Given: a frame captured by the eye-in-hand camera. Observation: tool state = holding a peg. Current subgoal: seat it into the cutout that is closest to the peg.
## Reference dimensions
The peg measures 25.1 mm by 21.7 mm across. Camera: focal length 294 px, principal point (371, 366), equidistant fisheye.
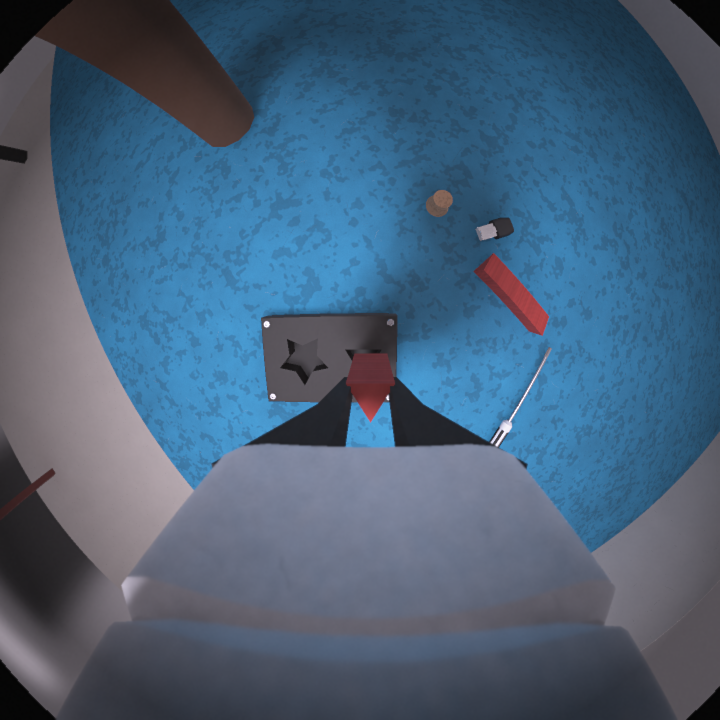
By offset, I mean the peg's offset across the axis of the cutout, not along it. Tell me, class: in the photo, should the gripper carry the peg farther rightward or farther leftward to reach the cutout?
It should carry it farther leftward.
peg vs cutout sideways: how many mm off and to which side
6.0 mm, right
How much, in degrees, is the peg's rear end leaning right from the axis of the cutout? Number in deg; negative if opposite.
0
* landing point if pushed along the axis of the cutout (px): (370, 359)
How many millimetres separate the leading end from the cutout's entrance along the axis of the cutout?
Hard to tell when looking along the axis: roughly 4 to 28 mm. A side view would help.
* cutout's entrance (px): (363, 359)
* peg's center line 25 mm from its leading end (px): (370, 370)
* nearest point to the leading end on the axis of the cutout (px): (363, 363)
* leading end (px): (370, 362)
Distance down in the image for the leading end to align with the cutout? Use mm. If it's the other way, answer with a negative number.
0.4
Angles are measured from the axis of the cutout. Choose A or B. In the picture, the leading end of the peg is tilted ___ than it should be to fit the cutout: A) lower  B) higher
A
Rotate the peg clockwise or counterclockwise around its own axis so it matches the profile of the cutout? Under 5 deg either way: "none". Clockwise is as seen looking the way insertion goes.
none
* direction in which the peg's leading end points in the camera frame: [0.00, -0.24, 0.97]
